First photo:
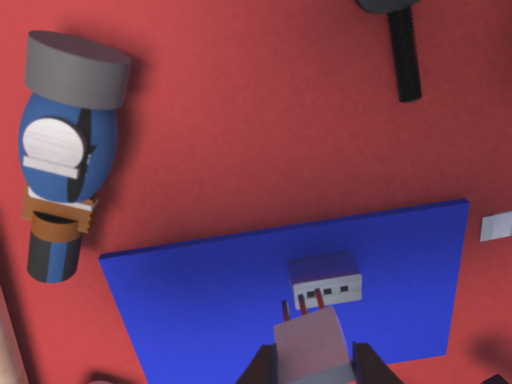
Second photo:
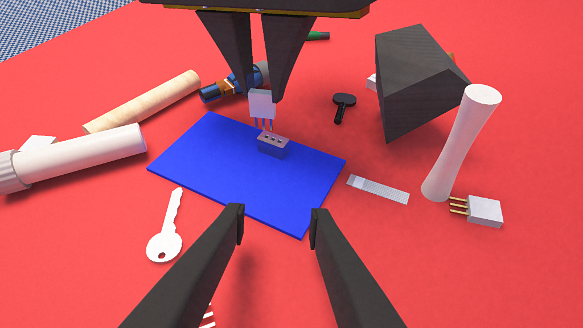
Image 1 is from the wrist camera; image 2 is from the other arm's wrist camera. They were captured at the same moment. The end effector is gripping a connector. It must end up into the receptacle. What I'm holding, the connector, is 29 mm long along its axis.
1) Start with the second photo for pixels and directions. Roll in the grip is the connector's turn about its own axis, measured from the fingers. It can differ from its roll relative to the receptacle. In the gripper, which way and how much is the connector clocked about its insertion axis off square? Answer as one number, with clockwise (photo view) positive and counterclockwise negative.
-17°
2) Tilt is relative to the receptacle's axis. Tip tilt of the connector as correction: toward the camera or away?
As correction, the tip should be tilted 5° away from the camera.
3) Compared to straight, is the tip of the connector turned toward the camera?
Yes
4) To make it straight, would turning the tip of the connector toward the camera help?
No
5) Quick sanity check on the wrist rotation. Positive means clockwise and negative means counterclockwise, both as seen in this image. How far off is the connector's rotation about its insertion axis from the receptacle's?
-16°
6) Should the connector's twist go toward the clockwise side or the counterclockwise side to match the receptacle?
clockwise
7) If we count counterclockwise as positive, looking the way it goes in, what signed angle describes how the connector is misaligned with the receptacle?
16°
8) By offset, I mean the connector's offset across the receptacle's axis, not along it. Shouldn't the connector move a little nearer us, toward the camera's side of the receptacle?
Yes
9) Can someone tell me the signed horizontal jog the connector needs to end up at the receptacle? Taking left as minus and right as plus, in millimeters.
+6 mm
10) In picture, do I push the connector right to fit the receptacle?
Yes
